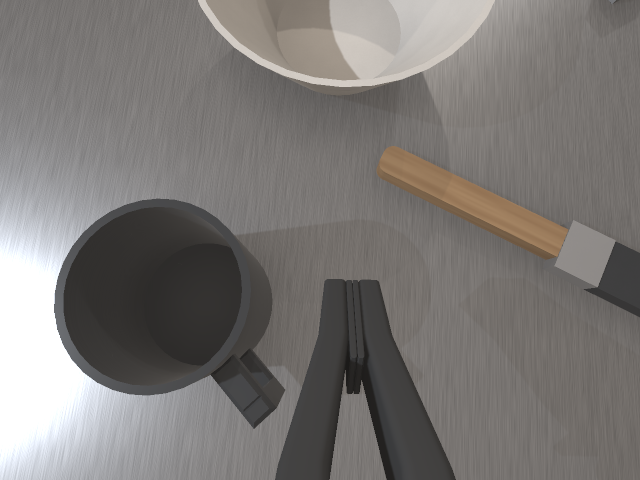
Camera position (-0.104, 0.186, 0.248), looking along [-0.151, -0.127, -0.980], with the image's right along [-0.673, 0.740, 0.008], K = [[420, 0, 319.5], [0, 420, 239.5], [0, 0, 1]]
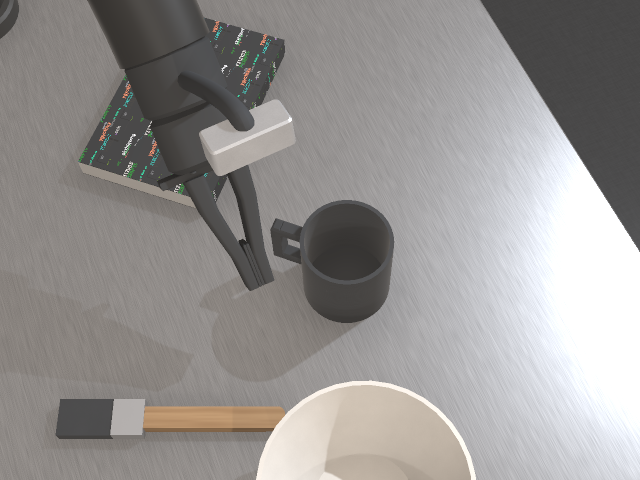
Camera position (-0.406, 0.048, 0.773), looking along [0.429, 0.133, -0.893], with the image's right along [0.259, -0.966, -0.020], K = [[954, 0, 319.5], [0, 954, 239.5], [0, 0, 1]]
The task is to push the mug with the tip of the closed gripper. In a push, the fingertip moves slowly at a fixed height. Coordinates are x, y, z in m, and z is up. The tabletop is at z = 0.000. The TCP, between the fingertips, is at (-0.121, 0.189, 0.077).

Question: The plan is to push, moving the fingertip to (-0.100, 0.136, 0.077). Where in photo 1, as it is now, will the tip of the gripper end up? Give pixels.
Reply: (220, 249)

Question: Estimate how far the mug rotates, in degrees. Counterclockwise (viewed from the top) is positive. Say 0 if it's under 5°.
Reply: 15
